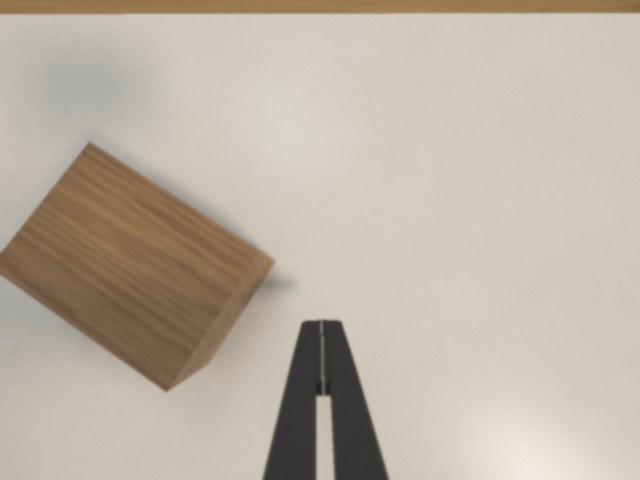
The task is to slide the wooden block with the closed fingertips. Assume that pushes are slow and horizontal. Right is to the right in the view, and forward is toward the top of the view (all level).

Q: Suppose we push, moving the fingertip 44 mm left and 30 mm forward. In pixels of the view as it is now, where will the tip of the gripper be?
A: (224, 257)

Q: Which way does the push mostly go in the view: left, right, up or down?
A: left

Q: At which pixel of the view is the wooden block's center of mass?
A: (154, 263)

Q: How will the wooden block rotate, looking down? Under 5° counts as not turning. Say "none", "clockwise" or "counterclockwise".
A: counterclockwise

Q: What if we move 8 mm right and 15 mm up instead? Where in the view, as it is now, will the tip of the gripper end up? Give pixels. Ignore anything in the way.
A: (341, 329)

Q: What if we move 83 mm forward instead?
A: (321, 147)

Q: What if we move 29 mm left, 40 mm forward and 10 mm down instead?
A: (262, 239)

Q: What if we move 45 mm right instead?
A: (423, 325)
